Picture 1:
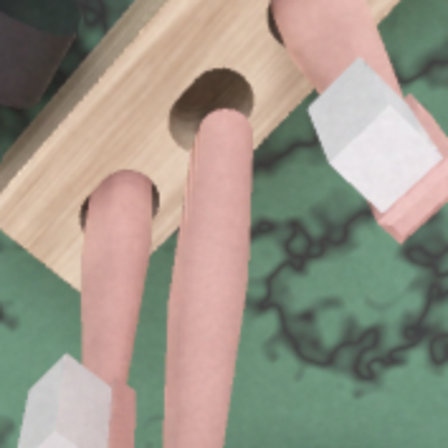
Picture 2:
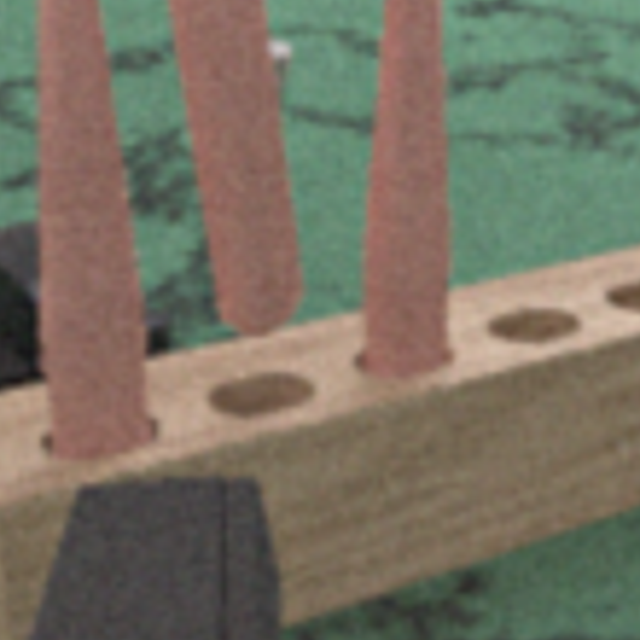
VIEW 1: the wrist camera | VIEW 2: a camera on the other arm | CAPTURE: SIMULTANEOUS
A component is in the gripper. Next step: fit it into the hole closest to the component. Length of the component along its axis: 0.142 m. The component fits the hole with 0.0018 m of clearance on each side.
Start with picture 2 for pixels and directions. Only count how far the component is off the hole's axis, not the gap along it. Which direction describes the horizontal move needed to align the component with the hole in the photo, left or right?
Left
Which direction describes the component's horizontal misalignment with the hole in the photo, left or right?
Right
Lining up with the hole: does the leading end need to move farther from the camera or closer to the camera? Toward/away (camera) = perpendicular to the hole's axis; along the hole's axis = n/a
farther
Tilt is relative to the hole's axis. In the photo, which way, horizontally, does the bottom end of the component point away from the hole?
Right
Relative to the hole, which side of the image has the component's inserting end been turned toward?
Right
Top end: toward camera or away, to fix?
away
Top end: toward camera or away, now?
toward
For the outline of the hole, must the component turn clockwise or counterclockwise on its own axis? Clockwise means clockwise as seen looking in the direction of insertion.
clockwise
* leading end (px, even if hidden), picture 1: [221, 139]
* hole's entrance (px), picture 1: [210, 112]
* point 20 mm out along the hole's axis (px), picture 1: [215, 142]
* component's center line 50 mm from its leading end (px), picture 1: [209, 266]
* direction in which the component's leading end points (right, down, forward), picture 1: [0.12, -0.60, 0.79]
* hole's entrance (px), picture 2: [261, 394]
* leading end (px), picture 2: [265, 323]
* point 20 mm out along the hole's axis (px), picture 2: [259, 288]
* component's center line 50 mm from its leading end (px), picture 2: [222, 37]
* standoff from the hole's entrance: 14.4 mm
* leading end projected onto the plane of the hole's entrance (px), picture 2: [267, 398]
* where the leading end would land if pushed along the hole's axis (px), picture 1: [218, 117]
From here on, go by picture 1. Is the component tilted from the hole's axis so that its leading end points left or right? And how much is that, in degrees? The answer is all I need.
right, 6°
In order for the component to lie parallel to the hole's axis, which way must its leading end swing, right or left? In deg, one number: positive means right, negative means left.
-6
